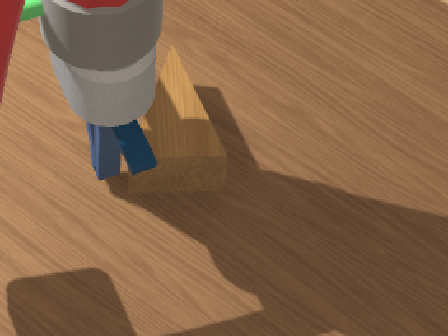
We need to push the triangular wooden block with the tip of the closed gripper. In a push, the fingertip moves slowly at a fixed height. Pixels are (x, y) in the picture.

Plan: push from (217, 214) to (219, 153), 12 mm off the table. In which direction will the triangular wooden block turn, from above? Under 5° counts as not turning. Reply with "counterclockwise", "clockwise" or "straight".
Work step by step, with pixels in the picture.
In the picture, it goes mostly up.
The center of mass is at (175, 136). Projected to the push's height, it's at (174, 143).
The push's line passes right of the center of mass.
Pushing up, right of the center of mass, turns it counterclockwise.
Answer: counterclockwise
